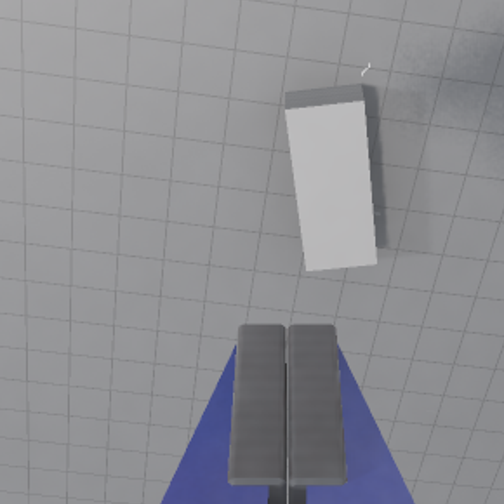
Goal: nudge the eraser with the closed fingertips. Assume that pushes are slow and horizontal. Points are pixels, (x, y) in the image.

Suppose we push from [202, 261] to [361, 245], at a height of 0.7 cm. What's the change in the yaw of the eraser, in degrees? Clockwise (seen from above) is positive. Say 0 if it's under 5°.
-40
